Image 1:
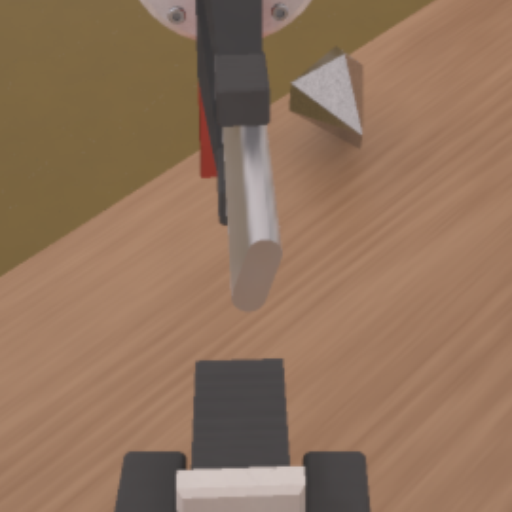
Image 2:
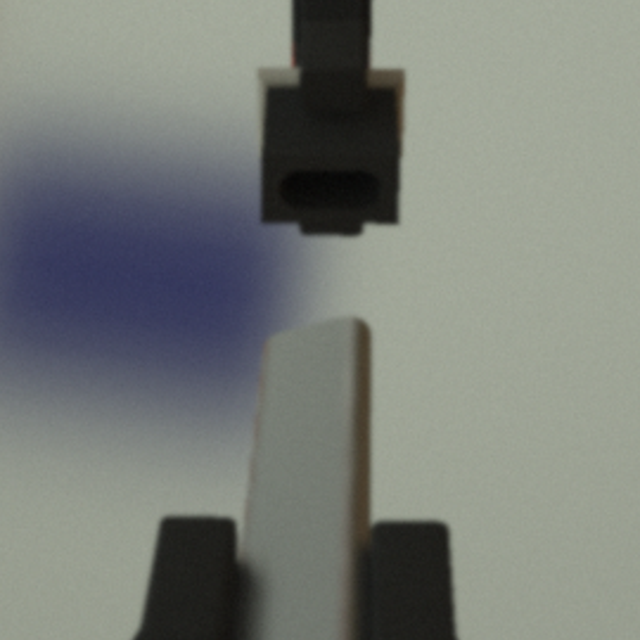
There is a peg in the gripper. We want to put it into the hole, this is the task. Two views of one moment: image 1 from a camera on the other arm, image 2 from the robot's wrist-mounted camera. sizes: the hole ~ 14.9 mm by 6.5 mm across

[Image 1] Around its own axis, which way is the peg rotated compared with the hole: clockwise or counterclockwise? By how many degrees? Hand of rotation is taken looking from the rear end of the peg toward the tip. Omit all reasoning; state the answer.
Counterclockwise, 18°

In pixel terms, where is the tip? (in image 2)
[317, 343]

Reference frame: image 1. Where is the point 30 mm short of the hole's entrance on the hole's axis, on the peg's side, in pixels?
[238, 285]

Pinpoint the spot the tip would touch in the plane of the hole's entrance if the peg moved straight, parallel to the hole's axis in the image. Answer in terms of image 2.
[319, 207]

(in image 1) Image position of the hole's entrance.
[240, 420]

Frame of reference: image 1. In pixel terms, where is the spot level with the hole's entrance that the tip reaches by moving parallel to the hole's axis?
[261, 410]

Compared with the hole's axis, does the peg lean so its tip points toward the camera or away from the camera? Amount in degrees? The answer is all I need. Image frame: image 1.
Away, 2°

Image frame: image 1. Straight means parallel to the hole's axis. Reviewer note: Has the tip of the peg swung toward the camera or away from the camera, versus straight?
The tip has swung 2° away from the camera.

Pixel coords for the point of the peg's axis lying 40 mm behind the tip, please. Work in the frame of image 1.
[245, 145]

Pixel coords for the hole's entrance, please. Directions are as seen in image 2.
[330, 190]

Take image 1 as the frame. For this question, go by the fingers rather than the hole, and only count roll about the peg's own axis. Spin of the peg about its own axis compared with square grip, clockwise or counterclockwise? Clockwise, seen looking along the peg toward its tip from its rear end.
Counterclockwise

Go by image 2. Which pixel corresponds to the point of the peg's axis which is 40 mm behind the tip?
[302, 594]

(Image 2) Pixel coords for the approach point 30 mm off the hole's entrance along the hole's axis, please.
[330, 323]

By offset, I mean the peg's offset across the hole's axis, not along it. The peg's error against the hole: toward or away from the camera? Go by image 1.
Toward

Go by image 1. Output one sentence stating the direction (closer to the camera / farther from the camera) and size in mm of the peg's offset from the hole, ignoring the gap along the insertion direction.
The peg is 2 mm closer to the camera.

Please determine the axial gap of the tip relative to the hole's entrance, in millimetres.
30 mm

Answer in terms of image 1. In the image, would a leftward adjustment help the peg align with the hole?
Yes

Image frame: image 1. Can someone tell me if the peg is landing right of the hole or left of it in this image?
It's landing right of it.

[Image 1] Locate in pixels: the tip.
[256, 276]
